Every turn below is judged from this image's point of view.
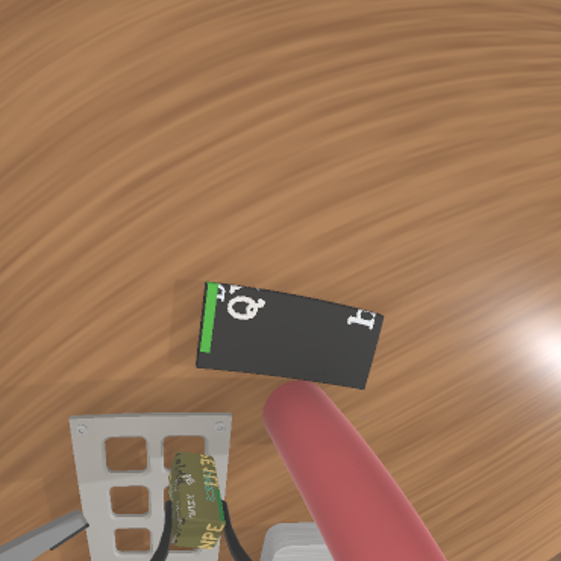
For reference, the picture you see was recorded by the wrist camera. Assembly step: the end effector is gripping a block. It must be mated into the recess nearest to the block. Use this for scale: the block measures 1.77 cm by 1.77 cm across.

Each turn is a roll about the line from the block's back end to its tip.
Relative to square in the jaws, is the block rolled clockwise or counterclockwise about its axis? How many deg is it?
13° clockwise
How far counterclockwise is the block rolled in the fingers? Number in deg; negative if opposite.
-13
